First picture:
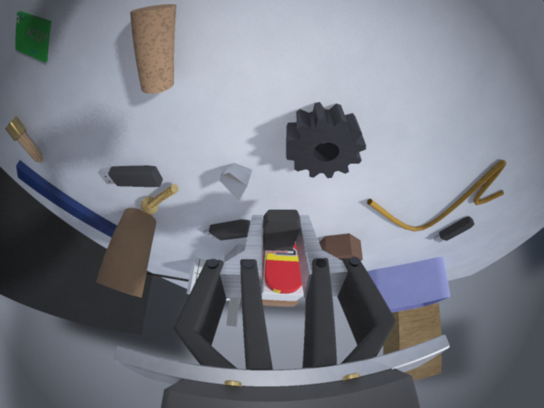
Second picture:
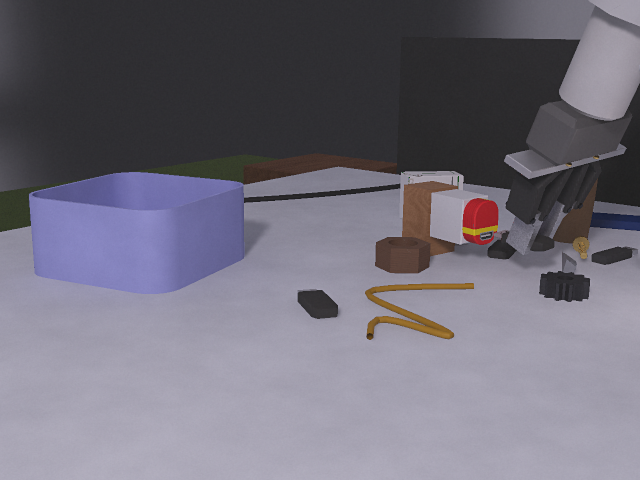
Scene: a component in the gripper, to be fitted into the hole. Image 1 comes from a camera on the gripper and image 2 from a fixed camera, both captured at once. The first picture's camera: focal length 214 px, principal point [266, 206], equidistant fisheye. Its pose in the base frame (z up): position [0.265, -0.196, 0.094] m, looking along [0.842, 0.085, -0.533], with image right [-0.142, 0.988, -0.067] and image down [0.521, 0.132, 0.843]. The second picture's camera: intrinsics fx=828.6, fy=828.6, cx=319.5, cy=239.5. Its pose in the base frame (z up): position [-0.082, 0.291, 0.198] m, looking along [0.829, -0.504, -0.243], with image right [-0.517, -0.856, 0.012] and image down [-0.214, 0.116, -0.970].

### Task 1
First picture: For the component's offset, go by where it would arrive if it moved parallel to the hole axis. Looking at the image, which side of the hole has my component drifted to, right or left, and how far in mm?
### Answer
Left, 6.1 mm

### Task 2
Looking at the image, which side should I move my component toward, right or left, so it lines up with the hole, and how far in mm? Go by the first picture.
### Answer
Right, 6.1 mm
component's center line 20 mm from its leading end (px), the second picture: [519, 238]
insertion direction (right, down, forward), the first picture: [-0.03, 0.53, 0.85]
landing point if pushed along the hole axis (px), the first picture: [276, 253]
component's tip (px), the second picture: [499, 233]
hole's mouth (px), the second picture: [486, 235]
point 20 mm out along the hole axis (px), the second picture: [505, 240]
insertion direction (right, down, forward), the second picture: [-0.61, -0.20, 0.77]
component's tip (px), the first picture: [277, 249]
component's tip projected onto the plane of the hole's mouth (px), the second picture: [492, 232]
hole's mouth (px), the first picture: [285, 251]

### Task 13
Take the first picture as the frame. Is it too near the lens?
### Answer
Yes

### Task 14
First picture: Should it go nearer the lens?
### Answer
No
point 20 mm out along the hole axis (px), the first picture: [289, 240]
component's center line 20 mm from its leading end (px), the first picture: [279, 238]

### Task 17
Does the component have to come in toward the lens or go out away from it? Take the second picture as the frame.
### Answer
in

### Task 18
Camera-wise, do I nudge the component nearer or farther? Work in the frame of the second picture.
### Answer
nearer
